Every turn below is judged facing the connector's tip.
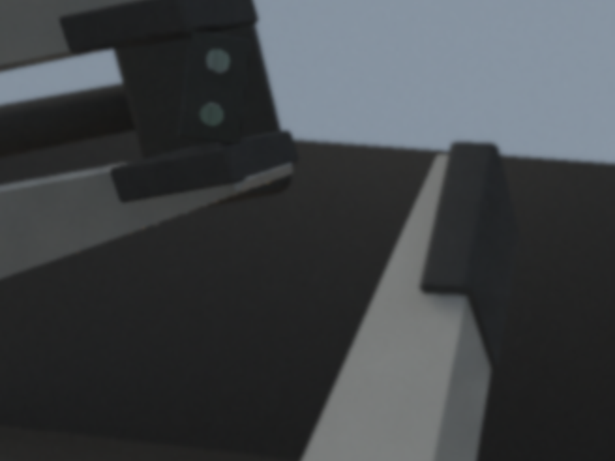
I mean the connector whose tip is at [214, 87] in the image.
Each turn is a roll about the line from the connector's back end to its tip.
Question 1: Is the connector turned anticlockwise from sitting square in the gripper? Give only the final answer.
no
